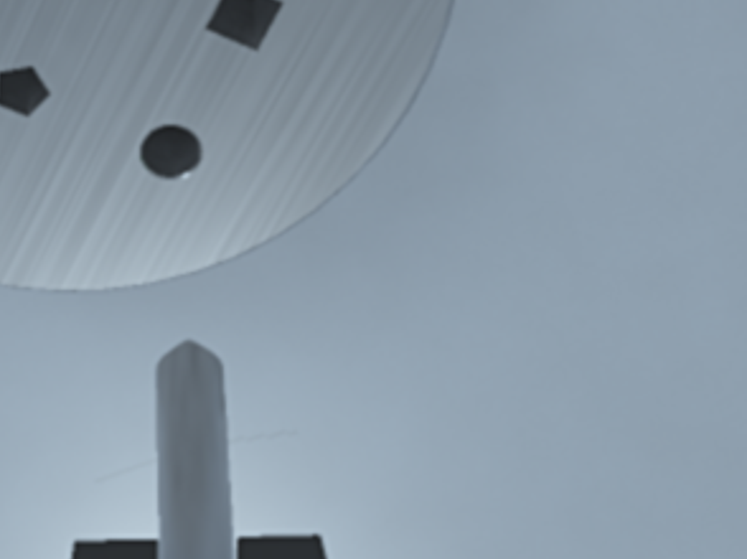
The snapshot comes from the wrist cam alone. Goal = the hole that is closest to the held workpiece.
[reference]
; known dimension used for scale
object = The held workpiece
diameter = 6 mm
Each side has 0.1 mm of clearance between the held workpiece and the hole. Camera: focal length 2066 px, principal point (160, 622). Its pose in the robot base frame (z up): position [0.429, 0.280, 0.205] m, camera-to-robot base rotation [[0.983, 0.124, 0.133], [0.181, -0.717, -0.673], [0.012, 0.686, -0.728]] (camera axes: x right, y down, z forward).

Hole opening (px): (170, 152)
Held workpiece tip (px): (188, 347)
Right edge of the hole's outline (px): (200, 151)
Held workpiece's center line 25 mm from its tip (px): (196, 539)
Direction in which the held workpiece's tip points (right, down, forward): [-0.01, -0.71, 0.71]
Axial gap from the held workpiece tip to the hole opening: 41.6 mm
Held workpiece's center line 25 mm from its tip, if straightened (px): (195, 531)
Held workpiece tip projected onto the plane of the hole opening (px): (180, 110)
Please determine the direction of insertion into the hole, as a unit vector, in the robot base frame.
[0.00, 0.00, -1.00]
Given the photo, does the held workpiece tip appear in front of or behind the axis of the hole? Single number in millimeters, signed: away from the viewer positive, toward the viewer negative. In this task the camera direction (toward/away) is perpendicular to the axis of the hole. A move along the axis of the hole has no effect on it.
-4.8
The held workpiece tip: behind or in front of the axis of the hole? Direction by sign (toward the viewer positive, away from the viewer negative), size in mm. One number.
4.8
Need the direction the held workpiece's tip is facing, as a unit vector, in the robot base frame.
[-0.01, 0.03, -1.00]
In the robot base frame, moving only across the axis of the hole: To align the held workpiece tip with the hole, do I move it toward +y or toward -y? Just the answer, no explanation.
-y
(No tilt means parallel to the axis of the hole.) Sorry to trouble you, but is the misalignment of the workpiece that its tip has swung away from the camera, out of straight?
No
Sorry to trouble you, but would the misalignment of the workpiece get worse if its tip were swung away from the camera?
No
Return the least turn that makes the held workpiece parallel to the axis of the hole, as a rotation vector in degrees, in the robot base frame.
[-2, 0, 0]
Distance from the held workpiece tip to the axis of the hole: 5.0 mm
